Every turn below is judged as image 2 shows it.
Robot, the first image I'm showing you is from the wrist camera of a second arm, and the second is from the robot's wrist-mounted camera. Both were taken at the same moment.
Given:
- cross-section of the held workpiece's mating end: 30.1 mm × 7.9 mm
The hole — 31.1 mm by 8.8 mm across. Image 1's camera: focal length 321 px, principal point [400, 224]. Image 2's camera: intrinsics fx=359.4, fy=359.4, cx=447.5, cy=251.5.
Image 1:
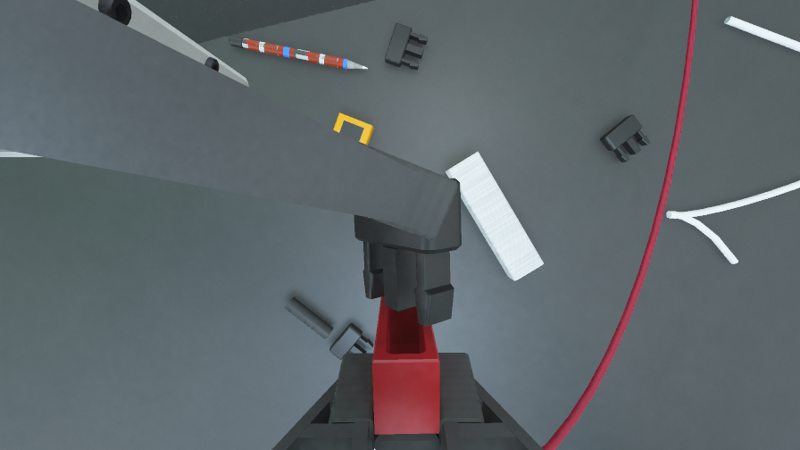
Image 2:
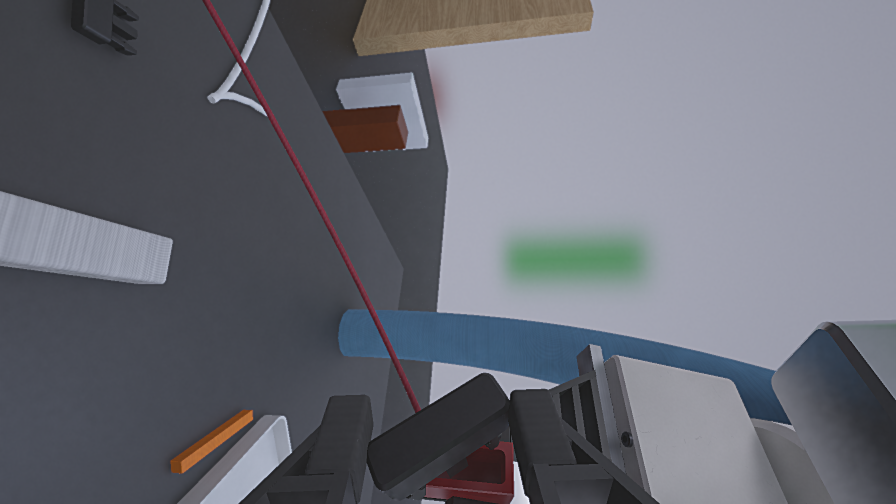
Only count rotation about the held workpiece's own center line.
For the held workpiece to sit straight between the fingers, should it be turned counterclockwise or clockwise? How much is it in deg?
Clockwise, 27°
